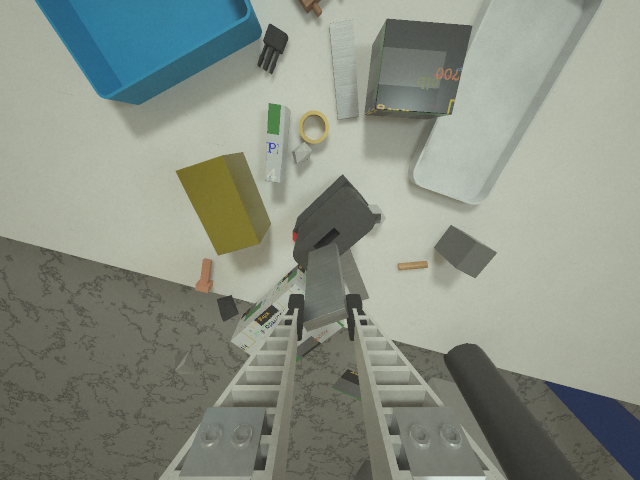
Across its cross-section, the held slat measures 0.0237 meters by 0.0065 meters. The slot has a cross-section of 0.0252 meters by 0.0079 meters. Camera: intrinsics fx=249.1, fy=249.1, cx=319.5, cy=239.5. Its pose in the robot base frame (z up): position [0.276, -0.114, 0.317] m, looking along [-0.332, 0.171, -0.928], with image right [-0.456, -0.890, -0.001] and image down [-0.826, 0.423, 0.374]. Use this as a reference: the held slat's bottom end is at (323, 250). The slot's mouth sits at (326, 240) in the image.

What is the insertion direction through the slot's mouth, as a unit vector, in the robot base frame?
[0.00, 0.00, -1.00]
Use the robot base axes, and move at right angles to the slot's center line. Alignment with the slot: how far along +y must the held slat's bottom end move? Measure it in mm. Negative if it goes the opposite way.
-4.8
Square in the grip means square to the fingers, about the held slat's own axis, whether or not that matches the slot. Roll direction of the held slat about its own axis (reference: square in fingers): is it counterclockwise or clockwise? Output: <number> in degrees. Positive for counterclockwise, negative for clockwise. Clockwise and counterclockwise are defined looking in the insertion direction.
24
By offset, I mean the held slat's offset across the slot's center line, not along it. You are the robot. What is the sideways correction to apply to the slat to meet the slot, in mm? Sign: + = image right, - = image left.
+3.0 mm
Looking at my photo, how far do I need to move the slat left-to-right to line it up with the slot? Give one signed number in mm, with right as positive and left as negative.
+3.0 mm
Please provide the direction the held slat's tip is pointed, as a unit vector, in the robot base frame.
[0.00, 0.00, -1.00]
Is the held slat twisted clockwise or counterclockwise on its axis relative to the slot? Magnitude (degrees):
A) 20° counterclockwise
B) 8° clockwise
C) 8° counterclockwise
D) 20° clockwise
D
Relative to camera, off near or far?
Far
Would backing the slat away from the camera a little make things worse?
Yes
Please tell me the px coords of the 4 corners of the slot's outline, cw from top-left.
(313, 246), (334, 227), (340, 233), (319, 252)
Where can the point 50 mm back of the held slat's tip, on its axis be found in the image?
(324, 281)
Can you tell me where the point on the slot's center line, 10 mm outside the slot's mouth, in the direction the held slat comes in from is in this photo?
(326, 244)
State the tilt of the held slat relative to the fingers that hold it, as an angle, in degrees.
0°
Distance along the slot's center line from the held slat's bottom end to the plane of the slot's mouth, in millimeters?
9.9 mm
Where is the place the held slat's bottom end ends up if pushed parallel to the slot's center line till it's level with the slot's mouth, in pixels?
(323, 245)
